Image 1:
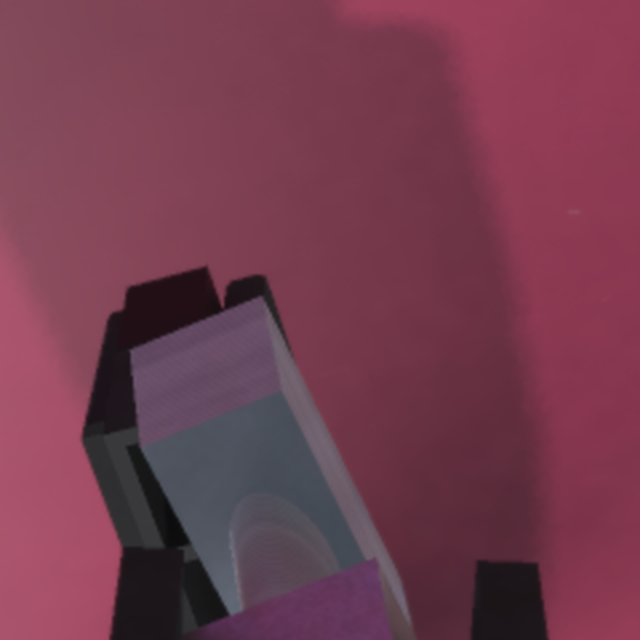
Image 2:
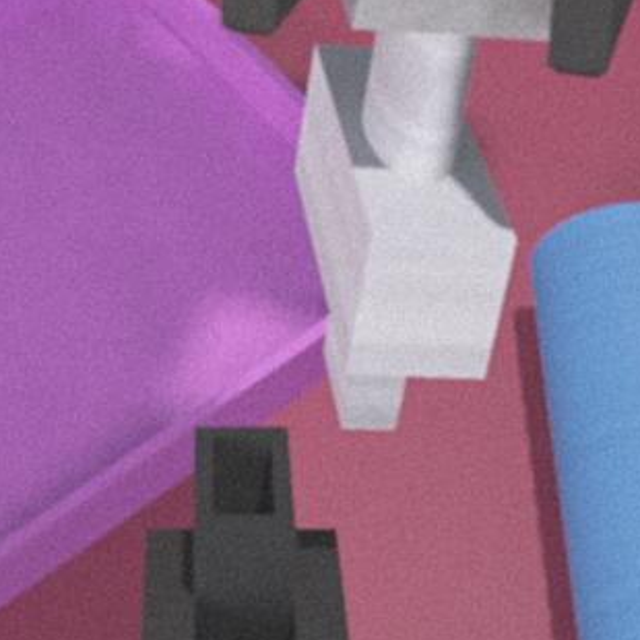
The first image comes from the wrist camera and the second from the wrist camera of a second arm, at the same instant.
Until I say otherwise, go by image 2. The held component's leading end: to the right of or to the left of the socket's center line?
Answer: Right
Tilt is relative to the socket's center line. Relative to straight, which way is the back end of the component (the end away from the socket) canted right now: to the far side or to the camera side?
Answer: Camera side
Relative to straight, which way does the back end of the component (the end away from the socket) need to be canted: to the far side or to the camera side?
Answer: Far side
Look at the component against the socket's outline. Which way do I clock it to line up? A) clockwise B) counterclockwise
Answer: A
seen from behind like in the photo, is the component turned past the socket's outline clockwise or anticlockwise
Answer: anticlockwise
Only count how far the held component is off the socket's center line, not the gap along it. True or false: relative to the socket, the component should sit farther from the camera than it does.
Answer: False
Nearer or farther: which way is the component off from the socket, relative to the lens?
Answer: Farther
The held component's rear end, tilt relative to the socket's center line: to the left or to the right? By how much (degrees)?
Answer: Right, 7 degrees
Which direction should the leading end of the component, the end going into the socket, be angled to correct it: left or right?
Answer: right
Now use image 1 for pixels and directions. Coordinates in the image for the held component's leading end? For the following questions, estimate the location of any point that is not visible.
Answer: [251, 376]
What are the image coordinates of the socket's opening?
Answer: [173, 492]
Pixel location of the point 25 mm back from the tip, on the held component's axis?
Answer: [292, 589]
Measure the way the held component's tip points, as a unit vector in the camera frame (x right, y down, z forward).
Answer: [-0.11, -0.43, 0.90]
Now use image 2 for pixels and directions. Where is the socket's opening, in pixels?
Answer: [242, 474]
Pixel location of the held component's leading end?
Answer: [357, 391]
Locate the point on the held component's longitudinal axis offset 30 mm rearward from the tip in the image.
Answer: [424, 46]
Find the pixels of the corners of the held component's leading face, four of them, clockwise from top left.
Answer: [324, 355], [372, 357], [392, 429], [342, 428]
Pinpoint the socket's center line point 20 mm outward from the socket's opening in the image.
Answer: [245, 231]
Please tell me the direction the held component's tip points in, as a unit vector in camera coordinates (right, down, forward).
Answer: [-0.11, 0.87, 0.48]
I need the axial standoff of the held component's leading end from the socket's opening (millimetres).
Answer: 1.5 mm
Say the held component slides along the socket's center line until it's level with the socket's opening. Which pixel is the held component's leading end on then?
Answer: [357, 407]
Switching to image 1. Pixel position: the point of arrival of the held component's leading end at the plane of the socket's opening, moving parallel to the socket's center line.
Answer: [252, 365]
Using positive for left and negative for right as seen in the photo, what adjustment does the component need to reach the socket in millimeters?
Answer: +5.1 mm
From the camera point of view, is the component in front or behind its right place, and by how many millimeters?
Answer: In front, 11.5 mm
